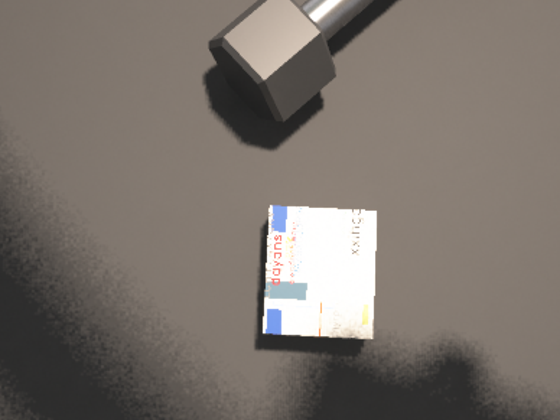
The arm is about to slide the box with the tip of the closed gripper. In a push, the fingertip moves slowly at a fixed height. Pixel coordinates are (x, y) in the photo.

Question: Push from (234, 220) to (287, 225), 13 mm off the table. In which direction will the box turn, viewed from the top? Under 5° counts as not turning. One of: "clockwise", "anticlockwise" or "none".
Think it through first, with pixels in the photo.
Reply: In the photo, it goes mostly right.
The center of mass is at (318, 273).
The push's line passes above the center of mass.
Pushing right, above the center of mass, turns it clockwise.
Answer: clockwise
